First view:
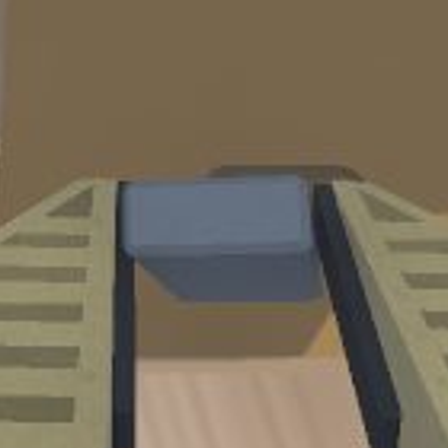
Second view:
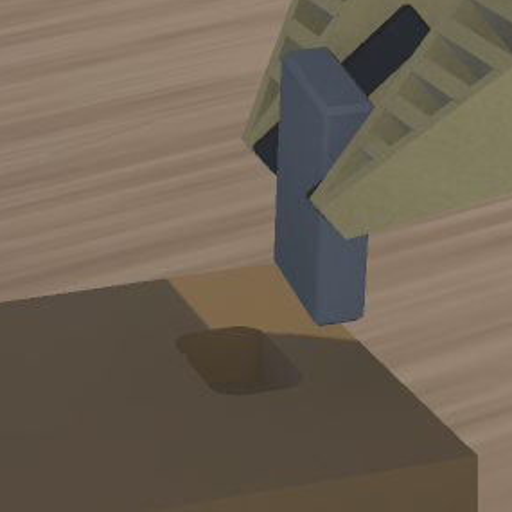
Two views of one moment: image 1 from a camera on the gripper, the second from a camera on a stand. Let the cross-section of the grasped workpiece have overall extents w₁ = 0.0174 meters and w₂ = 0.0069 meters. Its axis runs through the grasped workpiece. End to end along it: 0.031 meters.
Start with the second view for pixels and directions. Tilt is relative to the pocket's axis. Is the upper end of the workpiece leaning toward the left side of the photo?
No
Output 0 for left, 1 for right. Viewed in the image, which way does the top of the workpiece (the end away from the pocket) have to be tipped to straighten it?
0
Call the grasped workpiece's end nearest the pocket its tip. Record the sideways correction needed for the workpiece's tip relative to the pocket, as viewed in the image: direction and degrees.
Right, 3.3°
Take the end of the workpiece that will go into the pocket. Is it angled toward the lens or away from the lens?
Away from the lens
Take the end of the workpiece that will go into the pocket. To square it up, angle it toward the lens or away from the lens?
Toward the lens
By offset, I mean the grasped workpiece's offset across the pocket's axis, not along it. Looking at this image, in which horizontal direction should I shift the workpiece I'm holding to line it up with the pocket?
To the left.
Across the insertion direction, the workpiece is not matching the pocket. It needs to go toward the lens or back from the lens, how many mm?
Back from the lens, 4.0 mm.
